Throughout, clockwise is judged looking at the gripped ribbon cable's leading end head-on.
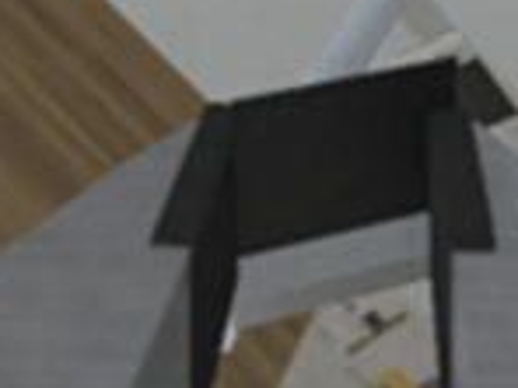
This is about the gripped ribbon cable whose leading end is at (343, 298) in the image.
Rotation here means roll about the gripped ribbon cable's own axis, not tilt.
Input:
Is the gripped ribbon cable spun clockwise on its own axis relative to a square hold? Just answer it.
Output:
yes

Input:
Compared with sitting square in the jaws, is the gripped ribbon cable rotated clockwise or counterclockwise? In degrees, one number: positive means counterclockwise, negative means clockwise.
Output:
-21
